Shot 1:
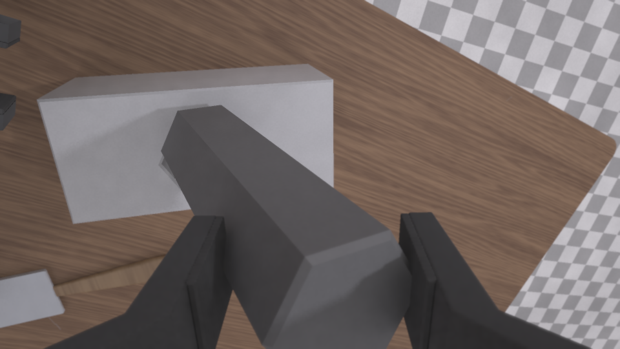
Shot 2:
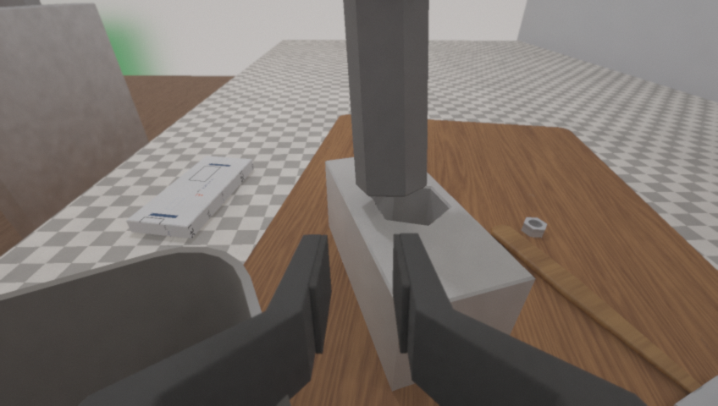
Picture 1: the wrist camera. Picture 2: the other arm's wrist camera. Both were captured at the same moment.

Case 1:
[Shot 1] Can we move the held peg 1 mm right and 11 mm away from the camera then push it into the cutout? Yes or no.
No. Swing the held peg's back end 14 degrees left, pivoting on its leading end. Then make that move, and slide it straight in.

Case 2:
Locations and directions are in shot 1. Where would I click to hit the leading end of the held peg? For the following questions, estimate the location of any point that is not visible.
(203, 142)

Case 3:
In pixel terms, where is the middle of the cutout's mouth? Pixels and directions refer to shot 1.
(207, 159)

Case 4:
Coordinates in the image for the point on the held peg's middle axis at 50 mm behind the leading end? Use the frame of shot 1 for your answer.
(245, 191)

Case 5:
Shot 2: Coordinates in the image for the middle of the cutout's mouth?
(410, 201)

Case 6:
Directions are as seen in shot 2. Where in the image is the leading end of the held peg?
(390, 187)

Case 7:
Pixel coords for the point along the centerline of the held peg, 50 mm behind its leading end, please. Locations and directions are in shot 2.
(387, 69)

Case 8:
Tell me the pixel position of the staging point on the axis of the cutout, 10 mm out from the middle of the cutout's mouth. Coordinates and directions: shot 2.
(412, 183)

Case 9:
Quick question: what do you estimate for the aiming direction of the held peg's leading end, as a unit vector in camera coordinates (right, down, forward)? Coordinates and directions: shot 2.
[0.06, 0.93, 0.35]

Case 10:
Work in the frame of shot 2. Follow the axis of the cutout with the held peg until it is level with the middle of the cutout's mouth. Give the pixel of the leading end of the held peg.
(389, 205)

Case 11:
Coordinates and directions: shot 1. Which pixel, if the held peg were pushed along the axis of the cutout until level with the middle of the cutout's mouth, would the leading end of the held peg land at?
(204, 135)

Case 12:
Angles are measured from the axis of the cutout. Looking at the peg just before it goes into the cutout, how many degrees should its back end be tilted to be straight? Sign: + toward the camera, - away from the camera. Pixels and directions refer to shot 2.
+13°

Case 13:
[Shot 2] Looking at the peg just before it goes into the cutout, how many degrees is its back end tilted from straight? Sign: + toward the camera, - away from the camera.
-13°
